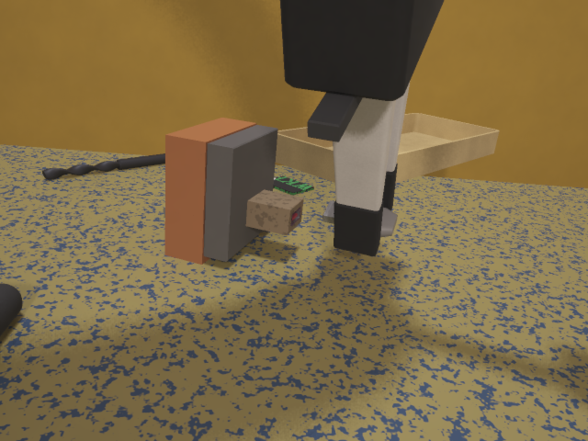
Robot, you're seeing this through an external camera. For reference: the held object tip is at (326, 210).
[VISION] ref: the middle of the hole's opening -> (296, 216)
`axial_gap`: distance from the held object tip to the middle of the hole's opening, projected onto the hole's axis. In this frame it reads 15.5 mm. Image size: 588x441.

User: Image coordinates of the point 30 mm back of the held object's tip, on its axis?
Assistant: (385, 223)
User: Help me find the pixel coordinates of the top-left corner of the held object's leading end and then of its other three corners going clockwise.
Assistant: (329, 200), (329, 206), (322, 221), (322, 215)
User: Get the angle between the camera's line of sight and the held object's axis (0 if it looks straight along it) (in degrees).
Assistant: 77°
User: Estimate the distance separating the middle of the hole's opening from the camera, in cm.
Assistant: 26.8 cm
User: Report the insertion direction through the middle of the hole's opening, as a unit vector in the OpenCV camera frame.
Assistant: [-0.94, -0.21, 0.28]
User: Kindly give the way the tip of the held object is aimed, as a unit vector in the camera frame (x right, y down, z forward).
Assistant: [-0.94, -0.21, 0.28]
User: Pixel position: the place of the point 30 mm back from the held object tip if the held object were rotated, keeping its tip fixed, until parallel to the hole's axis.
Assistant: (385, 223)
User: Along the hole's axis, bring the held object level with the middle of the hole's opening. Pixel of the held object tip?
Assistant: (297, 204)
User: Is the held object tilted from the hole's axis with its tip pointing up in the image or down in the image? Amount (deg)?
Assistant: 0°
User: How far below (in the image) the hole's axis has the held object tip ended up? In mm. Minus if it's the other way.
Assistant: -6
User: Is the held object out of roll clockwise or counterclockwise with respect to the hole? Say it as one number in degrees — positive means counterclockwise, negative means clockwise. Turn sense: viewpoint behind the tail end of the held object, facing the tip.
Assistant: 22
